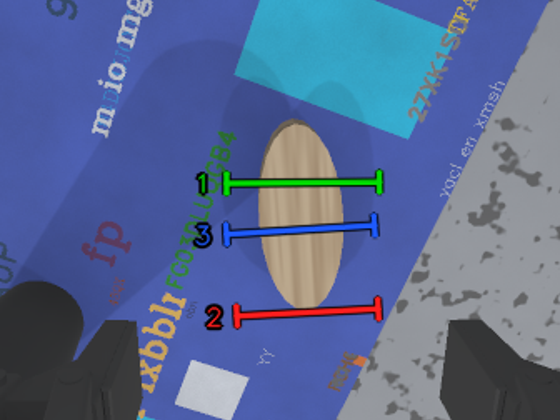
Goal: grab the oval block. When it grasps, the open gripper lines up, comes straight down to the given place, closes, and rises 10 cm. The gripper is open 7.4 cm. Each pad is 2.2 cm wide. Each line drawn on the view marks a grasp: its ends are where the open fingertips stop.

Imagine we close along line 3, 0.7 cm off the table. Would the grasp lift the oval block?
Yes
